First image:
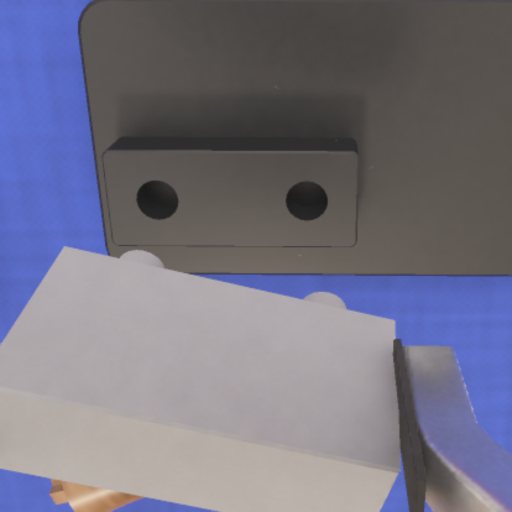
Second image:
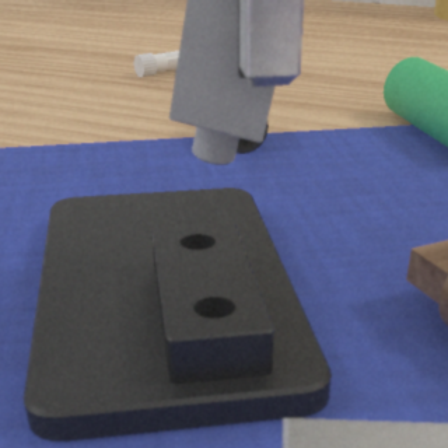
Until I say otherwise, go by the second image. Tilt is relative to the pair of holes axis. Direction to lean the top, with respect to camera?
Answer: Away from the camera.
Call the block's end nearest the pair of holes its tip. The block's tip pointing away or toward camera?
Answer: away
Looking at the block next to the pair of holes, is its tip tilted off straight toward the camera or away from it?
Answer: Its tip is tilted off away from the camera.
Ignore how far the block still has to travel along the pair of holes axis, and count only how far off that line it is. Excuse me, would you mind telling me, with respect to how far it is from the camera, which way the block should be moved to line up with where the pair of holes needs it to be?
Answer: Nearer the camera
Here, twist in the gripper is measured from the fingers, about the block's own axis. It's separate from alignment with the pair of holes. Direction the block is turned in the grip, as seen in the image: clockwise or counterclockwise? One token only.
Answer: clockwise
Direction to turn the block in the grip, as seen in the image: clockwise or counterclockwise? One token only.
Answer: counterclockwise
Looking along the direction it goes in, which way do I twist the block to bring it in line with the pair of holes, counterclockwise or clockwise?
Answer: Twist it 14° counterclockwise.
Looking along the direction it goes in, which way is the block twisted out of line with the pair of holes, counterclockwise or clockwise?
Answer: It's twisted 14° clockwise out of line.
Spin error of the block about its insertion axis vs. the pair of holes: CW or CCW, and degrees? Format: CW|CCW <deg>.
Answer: CW 14
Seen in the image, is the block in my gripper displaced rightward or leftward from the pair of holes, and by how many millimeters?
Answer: Rightward, 4.1 mm
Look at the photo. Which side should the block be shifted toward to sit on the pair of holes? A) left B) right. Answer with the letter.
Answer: A
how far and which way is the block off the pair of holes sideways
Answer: 4.1 mm right
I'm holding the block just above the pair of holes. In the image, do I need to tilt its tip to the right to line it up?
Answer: Yes
